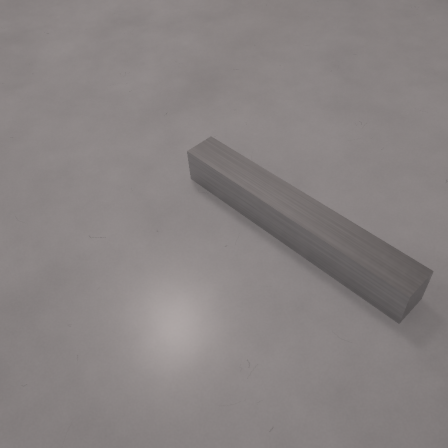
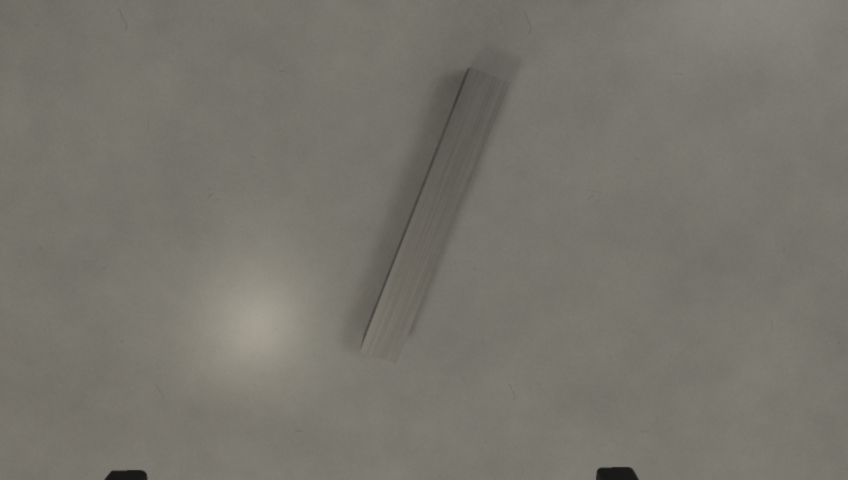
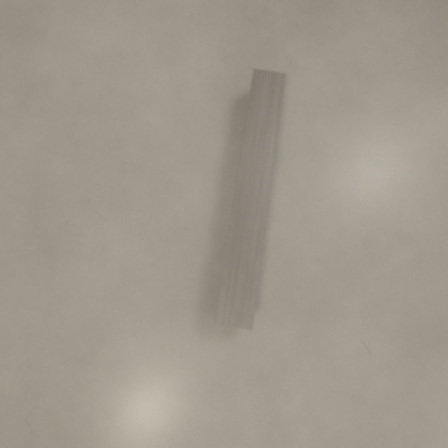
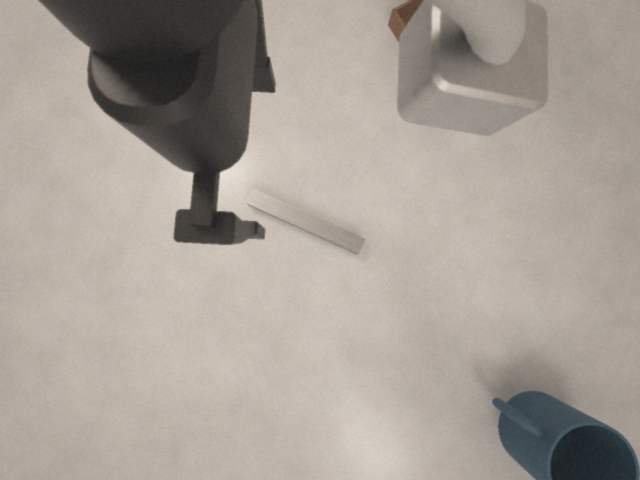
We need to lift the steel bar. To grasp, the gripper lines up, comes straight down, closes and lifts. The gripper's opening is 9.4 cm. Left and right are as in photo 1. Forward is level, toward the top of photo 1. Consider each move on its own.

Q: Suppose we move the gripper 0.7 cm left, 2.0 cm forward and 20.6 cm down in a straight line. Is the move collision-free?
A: No.

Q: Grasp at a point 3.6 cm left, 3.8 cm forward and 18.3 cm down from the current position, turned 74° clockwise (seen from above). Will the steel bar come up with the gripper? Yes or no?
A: No

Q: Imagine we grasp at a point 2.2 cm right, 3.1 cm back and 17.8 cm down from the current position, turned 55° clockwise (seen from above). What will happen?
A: It's held firmly, and lifts cleanly.

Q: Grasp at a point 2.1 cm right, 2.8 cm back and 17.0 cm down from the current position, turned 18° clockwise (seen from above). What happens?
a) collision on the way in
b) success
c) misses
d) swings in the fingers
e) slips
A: b

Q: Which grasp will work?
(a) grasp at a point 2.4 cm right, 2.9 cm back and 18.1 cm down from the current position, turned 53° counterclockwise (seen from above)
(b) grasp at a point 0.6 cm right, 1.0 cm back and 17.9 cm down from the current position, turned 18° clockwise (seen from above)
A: (b)

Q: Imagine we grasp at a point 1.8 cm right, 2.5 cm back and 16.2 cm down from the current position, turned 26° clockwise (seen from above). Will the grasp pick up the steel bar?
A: No

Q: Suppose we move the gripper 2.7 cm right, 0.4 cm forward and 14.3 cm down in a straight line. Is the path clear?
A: Yes.

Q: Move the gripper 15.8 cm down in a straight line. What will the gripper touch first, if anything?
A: Nothing

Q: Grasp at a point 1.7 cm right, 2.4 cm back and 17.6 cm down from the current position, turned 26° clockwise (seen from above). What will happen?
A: It's held firmly, and lifts cleanly.

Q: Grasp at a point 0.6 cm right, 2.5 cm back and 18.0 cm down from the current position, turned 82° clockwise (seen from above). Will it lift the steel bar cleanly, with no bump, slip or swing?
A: No

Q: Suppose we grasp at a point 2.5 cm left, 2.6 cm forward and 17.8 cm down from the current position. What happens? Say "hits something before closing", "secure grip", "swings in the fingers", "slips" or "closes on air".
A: swings in the fingers
